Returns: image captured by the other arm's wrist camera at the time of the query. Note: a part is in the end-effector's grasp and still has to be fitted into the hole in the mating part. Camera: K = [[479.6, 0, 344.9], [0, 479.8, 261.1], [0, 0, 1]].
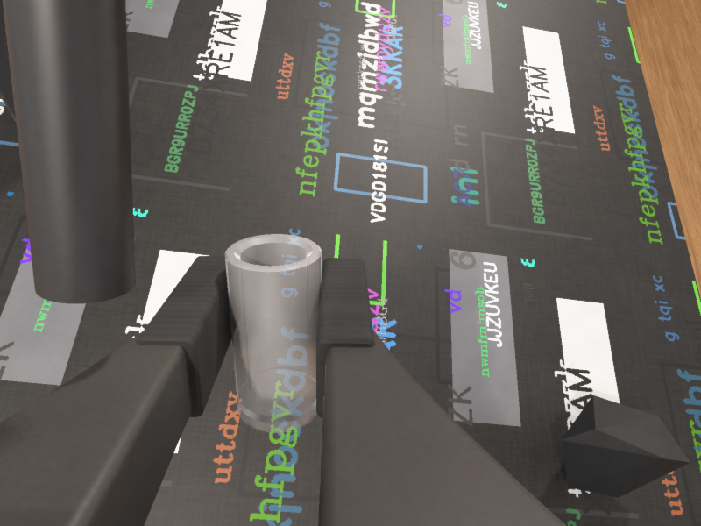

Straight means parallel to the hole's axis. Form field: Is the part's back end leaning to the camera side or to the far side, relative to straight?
The back end leans 2° to the far side.
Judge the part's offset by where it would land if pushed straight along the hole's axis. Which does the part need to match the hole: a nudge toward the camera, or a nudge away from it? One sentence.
It needs a nudge away from the camera.
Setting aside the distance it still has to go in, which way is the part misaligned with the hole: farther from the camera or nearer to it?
Nearer
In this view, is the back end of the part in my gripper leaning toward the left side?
No
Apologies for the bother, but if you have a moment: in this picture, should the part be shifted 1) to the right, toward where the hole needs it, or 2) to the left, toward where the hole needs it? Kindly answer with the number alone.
1
